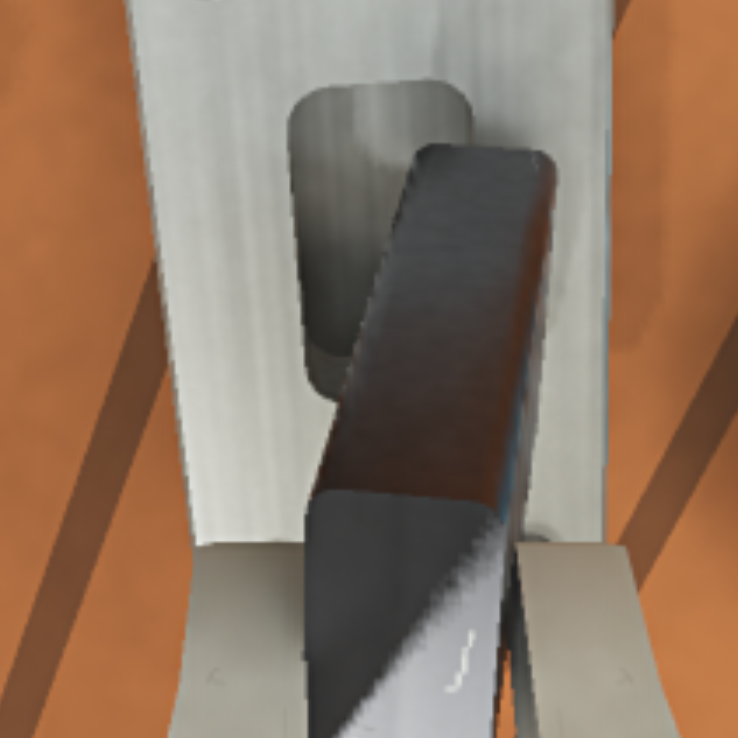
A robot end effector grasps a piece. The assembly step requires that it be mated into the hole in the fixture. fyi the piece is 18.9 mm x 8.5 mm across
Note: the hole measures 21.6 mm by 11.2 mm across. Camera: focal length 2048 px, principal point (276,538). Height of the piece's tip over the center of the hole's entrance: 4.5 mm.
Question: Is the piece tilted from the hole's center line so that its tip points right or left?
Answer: Right

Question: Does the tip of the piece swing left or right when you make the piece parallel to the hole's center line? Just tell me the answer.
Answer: Left

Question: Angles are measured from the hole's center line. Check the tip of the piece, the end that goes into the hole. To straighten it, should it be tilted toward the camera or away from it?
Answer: Toward the camera

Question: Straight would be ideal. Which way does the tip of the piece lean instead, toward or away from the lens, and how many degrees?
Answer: Away from the lens, 2°

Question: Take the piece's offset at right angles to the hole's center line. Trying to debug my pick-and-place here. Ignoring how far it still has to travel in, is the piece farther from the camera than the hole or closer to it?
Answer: Farther

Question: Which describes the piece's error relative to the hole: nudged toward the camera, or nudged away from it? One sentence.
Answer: It's nudged away from the camera.

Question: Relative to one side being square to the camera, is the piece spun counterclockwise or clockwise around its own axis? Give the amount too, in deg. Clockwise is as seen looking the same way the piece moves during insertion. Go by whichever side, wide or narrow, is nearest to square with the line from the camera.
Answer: Counterclockwise, 7 deg

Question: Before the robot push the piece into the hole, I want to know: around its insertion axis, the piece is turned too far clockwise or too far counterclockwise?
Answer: Too far clockwise

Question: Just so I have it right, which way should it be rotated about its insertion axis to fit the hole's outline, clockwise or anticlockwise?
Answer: Anticlockwise

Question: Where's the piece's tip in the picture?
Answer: (476,295)

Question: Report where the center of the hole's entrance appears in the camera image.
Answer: (386,249)

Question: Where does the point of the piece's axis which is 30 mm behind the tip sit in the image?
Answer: (420,566)

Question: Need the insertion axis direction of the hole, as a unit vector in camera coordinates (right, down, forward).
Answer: [0.00, -0.55, 0.83]

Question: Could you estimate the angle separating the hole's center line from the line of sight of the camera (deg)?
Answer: 26 deg

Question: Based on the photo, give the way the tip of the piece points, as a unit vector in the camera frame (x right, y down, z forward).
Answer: [0.17, -0.53, 0.83]

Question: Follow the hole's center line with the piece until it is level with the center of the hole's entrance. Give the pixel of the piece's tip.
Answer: (470,262)
